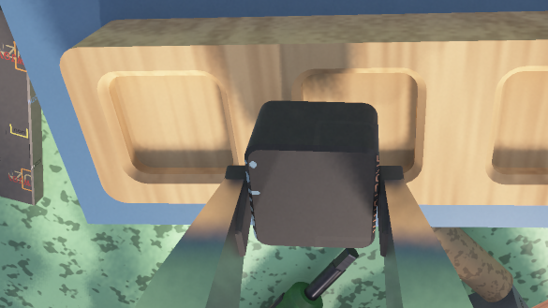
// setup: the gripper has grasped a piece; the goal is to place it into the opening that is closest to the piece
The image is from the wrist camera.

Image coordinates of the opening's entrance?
[359, 130]
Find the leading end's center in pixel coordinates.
[319, 150]
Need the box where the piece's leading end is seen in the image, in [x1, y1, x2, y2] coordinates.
[263, 101, 374, 193]
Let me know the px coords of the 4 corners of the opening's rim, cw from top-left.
[298, 77], [419, 75], [414, 178], [307, 178]
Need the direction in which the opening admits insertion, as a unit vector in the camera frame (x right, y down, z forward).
[0.06, -0.56, 0.82]
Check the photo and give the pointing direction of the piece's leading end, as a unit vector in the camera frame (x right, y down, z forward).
[0.03, -0.60, 0.80]
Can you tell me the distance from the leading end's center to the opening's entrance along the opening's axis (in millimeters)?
8.1 mm
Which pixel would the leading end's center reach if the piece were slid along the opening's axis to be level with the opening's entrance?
[322, 134]
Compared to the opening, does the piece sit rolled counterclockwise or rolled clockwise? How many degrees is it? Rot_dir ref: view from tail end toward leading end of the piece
clockwise, 2.8°
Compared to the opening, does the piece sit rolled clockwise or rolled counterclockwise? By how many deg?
clockwise, 2.8°
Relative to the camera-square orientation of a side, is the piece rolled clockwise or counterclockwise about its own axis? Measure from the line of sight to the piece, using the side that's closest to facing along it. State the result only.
counterclockwise
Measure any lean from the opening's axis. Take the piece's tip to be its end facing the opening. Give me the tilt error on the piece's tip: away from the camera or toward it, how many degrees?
Toward the camera, 2.2°
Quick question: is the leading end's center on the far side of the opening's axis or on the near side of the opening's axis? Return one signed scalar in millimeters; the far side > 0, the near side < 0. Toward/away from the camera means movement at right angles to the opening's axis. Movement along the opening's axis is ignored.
2.7
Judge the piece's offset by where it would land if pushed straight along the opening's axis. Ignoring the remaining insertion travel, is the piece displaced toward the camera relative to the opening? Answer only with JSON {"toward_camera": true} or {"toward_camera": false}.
{"toward_camera": false}
